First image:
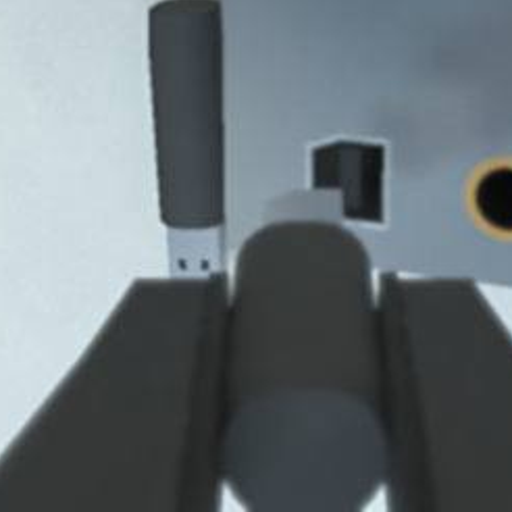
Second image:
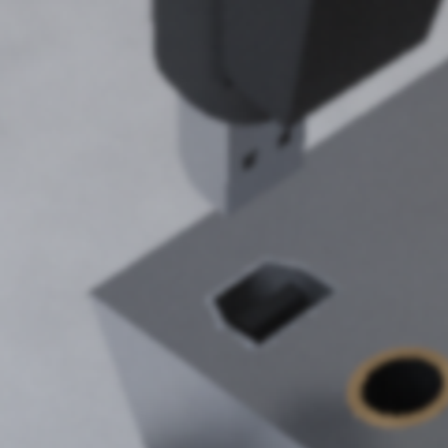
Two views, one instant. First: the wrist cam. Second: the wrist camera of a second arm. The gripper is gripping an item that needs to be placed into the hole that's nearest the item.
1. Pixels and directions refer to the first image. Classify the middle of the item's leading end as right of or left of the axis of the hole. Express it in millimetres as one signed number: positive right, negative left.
0.3
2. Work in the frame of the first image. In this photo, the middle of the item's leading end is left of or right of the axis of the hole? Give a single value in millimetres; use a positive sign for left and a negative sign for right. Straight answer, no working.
-0.3
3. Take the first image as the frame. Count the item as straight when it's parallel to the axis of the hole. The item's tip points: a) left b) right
a
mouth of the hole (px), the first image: (347, 180)
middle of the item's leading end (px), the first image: (302, 228)
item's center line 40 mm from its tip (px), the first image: (304, 424)
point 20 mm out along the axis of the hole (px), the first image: (280, 247)
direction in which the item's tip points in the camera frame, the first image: [0.00, -0.23, 0.97]
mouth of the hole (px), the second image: (268, 299)
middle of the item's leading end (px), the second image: (235, 166)
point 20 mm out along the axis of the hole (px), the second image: (218, 110)
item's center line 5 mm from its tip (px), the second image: (236, 126)
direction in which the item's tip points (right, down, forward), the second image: [-0.16, 0.57, 0.80]
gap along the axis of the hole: 14.7 mm
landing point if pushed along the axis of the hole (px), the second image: (270, 300)
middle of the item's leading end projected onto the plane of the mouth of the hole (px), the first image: (350, 180)
